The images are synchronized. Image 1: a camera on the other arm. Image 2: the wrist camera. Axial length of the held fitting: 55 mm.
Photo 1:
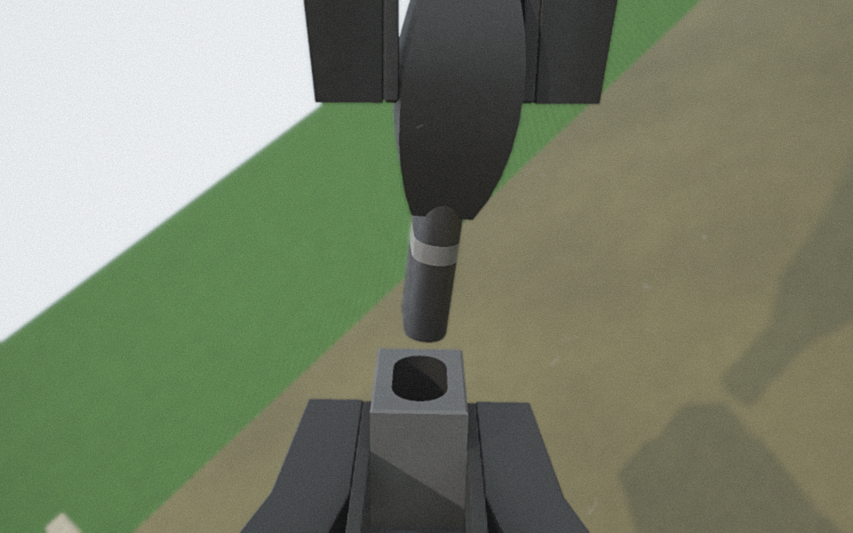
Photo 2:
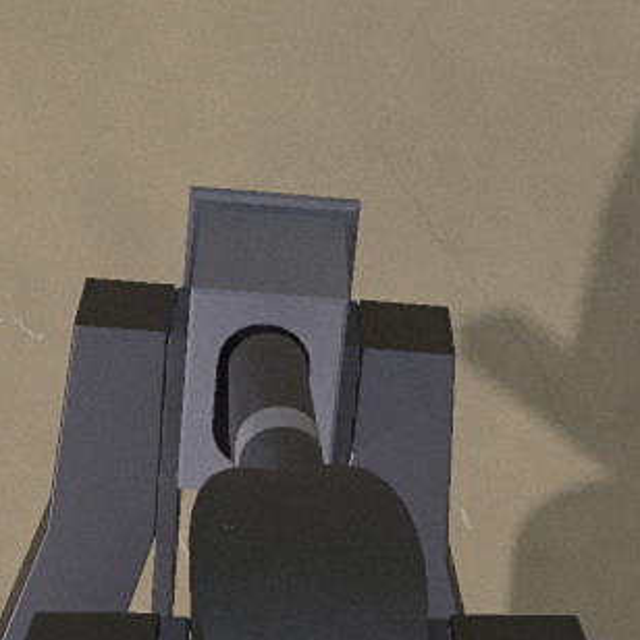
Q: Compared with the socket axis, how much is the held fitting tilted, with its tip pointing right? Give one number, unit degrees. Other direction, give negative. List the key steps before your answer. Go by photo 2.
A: Tip at (266, 395)
30 mm back along its center line: (295, 600)
If it were straight, that would be at (258, 575)
The difference has a component of 38.4 px right
At about 13.52 px/mm, that's 38.4 / 13.52 = 2.8 mm
Its back end leans asin(2.8 / 30) = 5° that way, so its tip points left
Answer: -5
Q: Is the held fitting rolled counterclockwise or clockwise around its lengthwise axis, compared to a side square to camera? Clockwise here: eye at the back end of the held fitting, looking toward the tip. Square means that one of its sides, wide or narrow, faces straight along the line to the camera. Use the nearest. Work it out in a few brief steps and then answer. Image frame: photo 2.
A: Across its tip, its midline runs from (230, 397) to (303, 394)
Square to the camera, that would run from (230, 401) to (303, 390)
So it's rolled about 7° clockwise
Answer: clockwise
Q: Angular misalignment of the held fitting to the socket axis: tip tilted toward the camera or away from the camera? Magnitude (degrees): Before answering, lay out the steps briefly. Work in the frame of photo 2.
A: Tip at (266, 395)
30 mm back along its center line: (295, 600)
If it were straight, that would be at (258, 575)
The difference has a component of 24.4 px away from the camera
At about 11.61 px/mm, that's 24.4 / 11.61 = 2.1 mm
Its back end leans asin(2.1 / 30) = 4° that way, so its tip points toward the camera
Answer: toward, 4°
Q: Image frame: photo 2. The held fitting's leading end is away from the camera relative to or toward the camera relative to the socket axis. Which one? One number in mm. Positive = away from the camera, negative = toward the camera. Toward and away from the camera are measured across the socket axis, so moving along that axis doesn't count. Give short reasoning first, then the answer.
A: Photo 2: tip at (266, 395), socket at (261, 397)
Photo 1: tip at (423, 322), socket at (419, 377)
Let g be the gap along the axis, d the offset away from photo 2's camera, and s the offset to the right in photo 2
s ≈ 0.5 mm
In photo 2 it looks -0.2 mm out along the axis: 0.44 g + 0.9 d = -0.2
In photo 1 it looks 8.7 mm out along the axis: 0.88 g - 0.47 d + 0.02 s = 8.7
Solving: g = 7.7 mm, d = -4.0 mm
Answer: -4.0
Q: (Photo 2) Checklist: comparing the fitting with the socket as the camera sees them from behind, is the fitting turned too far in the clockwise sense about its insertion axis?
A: No
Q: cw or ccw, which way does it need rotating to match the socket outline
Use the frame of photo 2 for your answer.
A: cw
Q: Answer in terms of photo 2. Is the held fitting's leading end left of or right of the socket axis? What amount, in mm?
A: right, 0.5 mm
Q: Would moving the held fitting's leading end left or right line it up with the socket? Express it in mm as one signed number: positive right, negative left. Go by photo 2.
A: -0.5
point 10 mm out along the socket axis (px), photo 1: (420, 319)
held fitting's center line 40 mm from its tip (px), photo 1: (455, 72)
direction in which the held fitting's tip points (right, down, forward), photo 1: [-0.12, 0.91, 0.41]
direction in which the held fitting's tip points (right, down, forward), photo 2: [-0.08, -0.44, 0.90]
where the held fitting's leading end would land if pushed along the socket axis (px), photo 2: (268, 359)
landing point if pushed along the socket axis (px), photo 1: (422, 365)
